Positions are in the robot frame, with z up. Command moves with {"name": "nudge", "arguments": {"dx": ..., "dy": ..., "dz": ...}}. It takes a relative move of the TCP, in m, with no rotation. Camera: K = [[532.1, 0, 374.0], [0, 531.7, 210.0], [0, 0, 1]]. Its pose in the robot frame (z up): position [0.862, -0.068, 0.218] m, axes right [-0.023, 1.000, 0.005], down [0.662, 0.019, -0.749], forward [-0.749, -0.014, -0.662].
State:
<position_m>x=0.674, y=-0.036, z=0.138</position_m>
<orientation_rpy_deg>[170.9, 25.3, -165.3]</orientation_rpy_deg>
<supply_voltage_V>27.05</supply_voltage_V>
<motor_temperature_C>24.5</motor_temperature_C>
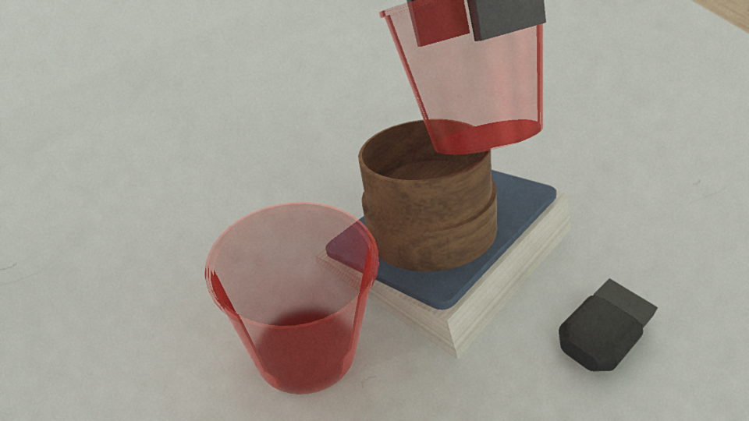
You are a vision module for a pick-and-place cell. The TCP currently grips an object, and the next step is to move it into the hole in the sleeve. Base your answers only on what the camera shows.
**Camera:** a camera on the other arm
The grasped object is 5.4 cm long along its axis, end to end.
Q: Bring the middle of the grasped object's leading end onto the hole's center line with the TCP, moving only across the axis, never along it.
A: {"name": "nudge", "arguments": {"dx": -0.015, "dy": -0.025, "dz": -0.006}}
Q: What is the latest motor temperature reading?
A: 24.5 C
